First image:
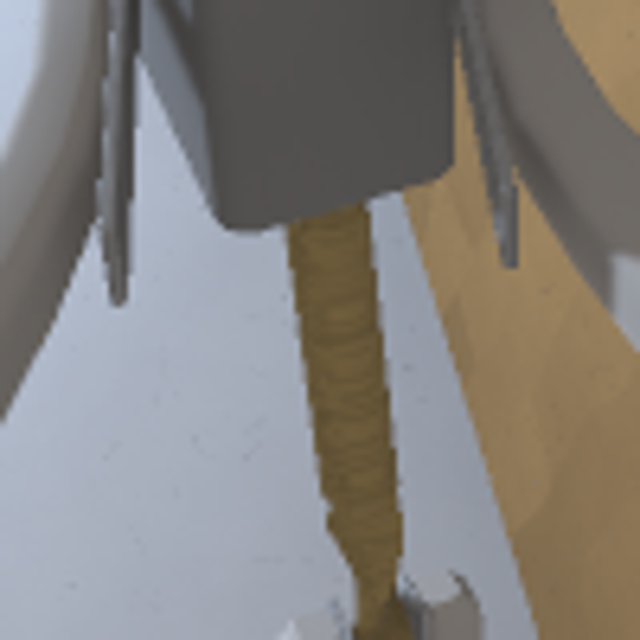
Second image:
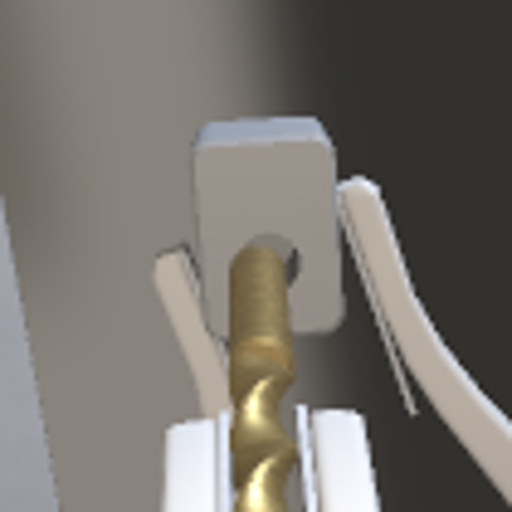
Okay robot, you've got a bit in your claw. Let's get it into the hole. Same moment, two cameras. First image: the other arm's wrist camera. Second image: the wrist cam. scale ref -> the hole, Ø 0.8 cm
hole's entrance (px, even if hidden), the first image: (301, 128)
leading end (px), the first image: (324, 197)
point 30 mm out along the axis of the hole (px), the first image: (322, 390)
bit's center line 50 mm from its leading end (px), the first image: (377, 627)
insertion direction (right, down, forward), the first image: [-0.05, -0.79, -0.61]
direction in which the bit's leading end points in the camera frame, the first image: [-0.10, -0.85, -0.51]
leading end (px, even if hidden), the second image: (257, 271)
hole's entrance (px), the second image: (269, 263)
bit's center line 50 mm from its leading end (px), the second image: (265, 444)
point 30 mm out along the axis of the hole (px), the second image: (274, 315)
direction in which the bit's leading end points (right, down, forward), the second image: [-0.04, -0.47, 0.88]
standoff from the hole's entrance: 8.5 mm
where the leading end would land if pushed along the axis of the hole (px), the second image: (256, 258)
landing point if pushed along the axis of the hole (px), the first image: (318, 116)
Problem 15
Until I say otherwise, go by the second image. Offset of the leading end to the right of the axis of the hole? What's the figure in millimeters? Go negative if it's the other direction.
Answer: -1.7
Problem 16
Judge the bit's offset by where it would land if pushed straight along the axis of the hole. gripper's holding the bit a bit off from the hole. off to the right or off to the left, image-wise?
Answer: to the left
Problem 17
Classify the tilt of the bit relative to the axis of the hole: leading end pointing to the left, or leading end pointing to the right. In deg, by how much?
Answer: left, 0.2°
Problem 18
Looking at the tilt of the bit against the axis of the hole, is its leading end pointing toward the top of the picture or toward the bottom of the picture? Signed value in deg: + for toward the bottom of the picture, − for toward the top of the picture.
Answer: -7.3
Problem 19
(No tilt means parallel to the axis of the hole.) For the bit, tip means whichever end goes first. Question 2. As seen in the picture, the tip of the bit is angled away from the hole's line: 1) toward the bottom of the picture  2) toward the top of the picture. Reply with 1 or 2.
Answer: 2
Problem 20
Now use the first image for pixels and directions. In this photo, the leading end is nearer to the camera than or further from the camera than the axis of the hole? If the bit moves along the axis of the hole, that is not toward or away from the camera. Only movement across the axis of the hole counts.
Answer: further
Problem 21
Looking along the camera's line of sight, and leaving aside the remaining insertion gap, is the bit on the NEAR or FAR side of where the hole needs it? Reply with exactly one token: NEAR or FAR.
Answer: FAR
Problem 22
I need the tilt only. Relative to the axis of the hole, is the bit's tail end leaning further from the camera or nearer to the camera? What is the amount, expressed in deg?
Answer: nearer, 6.9°
